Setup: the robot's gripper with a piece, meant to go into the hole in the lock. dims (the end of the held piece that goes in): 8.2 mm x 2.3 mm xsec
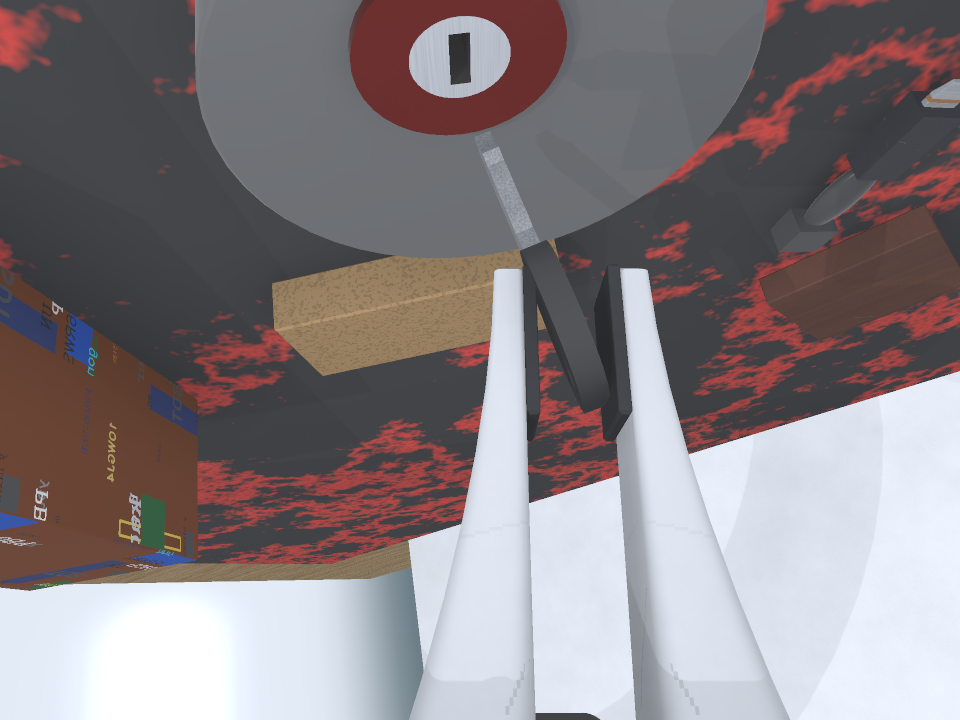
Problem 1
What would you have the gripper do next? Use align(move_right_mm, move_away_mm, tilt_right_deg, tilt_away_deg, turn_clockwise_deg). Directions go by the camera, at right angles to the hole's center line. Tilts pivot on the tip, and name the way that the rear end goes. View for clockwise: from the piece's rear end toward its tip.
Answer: align(-1.0, -3.5, -10, -1, 12)

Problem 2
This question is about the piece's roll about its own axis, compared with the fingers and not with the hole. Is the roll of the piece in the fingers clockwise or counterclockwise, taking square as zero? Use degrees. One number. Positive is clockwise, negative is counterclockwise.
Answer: -12
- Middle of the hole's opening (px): (459, 59)
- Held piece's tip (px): (483, 139)
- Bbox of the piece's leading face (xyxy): [474, 130, 493, 148]
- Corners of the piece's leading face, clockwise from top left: (474, 137), (490, 130), (493, 141), (477, 148)
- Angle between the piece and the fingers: 19°
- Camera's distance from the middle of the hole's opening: 10.6 cm
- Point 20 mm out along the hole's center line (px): (483, 176)
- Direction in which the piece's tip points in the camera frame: [-0.32, -0.87, 0.38]
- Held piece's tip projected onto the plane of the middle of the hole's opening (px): (471, 76)
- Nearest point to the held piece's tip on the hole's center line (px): (472, 123)
